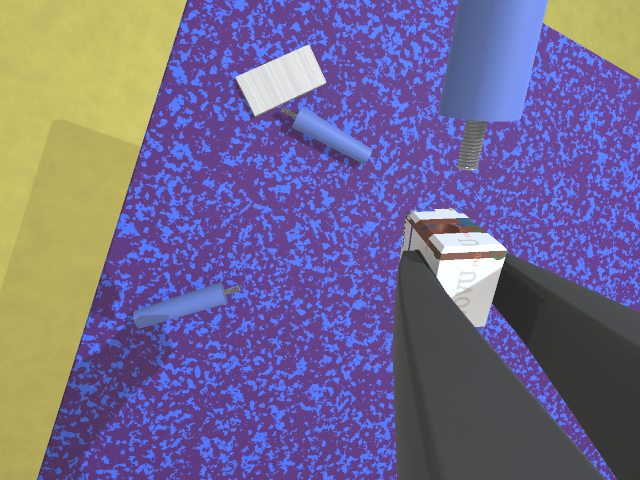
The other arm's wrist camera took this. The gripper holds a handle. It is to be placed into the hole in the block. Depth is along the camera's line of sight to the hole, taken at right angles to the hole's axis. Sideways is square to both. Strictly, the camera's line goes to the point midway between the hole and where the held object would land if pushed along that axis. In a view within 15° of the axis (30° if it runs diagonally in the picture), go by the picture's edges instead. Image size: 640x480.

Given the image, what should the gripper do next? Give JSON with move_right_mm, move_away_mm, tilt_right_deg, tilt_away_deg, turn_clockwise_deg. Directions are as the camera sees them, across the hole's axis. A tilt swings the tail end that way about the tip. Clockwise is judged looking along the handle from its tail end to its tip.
{"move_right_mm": -1.9, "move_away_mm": 0.1, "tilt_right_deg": 0, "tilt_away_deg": 0, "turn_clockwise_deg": 0}
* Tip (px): (466, 167)
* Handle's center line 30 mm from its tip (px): (491, 50)
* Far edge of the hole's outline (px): (448, 223)
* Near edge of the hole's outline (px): (446, 232)
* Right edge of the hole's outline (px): (459, 230)
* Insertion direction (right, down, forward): [-0.01, 0.89, 0.46]
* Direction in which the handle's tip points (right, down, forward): [-0.01, 0.89, 0.46]
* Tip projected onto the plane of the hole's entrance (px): (454, 229)
